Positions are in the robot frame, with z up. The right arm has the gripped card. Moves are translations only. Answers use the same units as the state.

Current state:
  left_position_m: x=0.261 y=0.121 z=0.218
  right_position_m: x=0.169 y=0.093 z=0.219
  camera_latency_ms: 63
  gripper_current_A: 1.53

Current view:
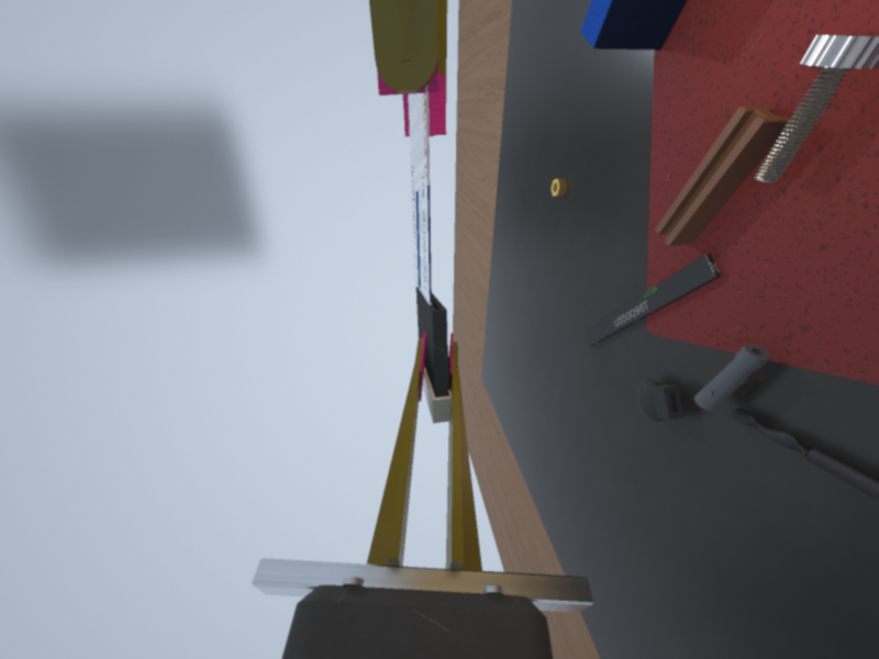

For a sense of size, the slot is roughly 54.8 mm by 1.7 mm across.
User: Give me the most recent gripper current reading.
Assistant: 1.53 A

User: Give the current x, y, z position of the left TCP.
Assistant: x=0.261 y=0.121 z=0.218

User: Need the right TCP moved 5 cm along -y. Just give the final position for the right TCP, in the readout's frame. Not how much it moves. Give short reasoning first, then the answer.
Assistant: Now at x=0.169 y=0.093 z=0.219
Move by x=0.000 y=-0.050 z=0.000
x: 0.169 + 0.000 = 0.169
y: 0.093 - 0.050 = 0.043
z: 0.219 + 0.000 = 0.219
Answer: x=0.169 y=0.043 z=0.219
